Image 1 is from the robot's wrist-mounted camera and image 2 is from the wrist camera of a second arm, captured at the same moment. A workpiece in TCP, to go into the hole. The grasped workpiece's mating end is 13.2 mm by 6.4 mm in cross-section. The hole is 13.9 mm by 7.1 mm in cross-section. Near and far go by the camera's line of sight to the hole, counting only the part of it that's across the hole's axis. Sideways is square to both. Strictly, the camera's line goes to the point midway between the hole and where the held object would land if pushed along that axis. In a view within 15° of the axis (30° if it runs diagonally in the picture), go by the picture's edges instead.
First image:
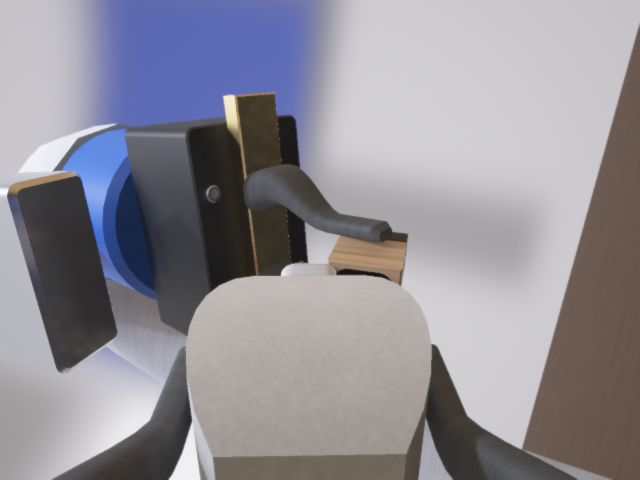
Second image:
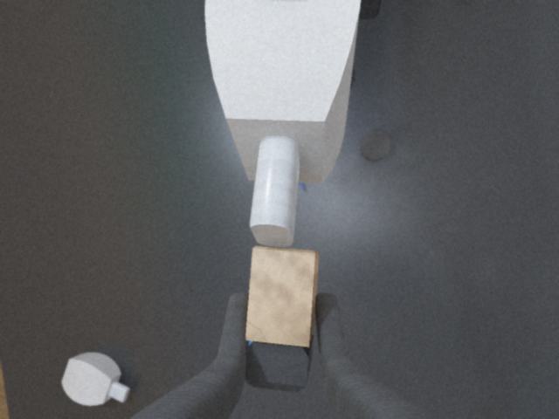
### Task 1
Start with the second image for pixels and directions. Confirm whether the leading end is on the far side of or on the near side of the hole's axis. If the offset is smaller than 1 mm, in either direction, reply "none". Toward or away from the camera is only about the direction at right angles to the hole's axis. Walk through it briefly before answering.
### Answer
The second image: leading end at x=272, y=236, hole at x=289, y=249
The first image: leading end at x=309, y=275, hole at x=362, y=284
Let g be the gap along the axis, d the offset away from the second image's camera, and s the offset to the right in the second image
s ≈ -3.2 mm
In the second image it looks 1.8 mm out along the axis: 1.0 g = 1.8
In the first image it looks -12.8 mm across the axis (right is positive): 0.94 d + 0.33 s = -12.8
Solving: g = 1.8 mm, d = -12.5 mm
Answer: near side
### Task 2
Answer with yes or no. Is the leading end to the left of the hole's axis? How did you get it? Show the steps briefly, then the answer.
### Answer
Leading end at x=272, y=236, hole at x=289, y=249
Gap along the axis ≈ 1.7 mm
Pushed straight in, it lands at x=271, y=247
Its miss has a component of 17.9 px left
Scale that way ≈ 5.62 px/mm
Offset = 17.9 / 5.62 = 3.2 mm
Answer: yes
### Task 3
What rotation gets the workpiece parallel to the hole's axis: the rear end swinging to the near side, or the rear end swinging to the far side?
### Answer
near side
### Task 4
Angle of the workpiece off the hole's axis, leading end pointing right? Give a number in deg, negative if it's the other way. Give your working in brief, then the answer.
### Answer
Leading end at x=272, y=236
30 mm back along its center line: x=287, y=84
If it were straight, that would be at x=285, y=60
The difference has a component of 3.2 px right
At about 5.57 px/mm, that's 3.2 / 5.57 = 0.6 mm
Its rear end leans asin(0.6 / 30) = 1° that way, so its leading end points left
Answer: -1
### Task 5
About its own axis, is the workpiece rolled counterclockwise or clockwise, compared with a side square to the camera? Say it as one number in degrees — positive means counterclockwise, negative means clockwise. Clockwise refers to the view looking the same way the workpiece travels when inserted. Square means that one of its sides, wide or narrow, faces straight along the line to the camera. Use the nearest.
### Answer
-7
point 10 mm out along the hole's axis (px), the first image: x=355, y=306
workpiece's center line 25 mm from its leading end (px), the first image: x=309, y=335
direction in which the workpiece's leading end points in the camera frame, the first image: [-0.02, -0.39, 0.92]
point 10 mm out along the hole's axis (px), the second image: x=293, y=197
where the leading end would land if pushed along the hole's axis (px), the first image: x=310, y=271
